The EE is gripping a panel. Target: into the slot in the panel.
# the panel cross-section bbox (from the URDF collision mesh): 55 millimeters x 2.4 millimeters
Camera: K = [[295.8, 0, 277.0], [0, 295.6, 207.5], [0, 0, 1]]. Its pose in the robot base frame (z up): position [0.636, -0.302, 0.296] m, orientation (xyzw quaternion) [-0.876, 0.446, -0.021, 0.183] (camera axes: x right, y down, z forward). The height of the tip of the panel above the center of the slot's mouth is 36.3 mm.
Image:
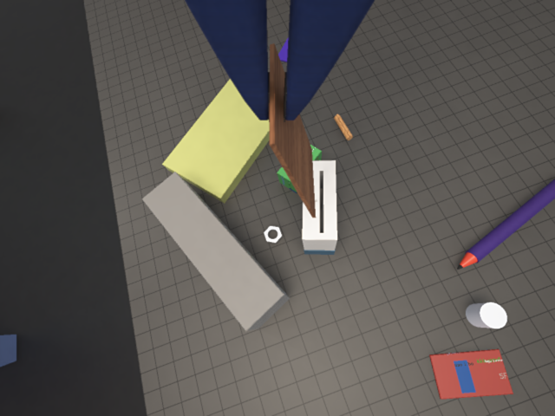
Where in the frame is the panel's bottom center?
[312, 182]
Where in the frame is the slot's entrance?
[321, 200]
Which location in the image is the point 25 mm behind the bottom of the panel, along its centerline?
[305, 166]
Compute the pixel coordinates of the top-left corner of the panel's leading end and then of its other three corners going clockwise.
[309, 150], [312, 149], [315, 217], [312, 218]
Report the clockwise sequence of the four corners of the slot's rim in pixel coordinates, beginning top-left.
[319, 170], [323, 170], [323, 233], [319, 232]
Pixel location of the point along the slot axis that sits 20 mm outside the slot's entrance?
[321, 191]
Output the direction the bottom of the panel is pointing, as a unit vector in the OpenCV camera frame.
[0.29, 0.34, 0.90]
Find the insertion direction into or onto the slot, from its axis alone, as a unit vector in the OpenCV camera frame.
[0.13, 0.34, 0.93]
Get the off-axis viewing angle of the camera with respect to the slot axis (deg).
21
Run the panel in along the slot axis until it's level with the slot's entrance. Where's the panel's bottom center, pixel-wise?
[313, 200]
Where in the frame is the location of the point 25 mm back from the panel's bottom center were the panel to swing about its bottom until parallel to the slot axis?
[311, 166]
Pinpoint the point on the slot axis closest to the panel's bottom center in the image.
[322, 182]
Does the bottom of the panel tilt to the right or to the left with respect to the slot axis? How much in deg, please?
10 degrees right
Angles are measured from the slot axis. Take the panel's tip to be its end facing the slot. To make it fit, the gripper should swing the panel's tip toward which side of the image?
Left
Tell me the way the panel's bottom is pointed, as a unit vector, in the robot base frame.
[0.09, -0.14, -0.99]
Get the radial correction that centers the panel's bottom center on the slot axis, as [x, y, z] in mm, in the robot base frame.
[3.8, -6.0, 0.0]
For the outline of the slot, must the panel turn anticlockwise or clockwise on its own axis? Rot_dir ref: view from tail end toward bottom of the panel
clockwise
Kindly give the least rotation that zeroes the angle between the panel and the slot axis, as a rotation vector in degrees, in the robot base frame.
[8, 5, 0]
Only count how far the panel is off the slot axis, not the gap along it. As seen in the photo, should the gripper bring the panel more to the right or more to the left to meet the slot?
It should bring it more to the right.
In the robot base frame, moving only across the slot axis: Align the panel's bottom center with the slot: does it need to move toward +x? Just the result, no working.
yes
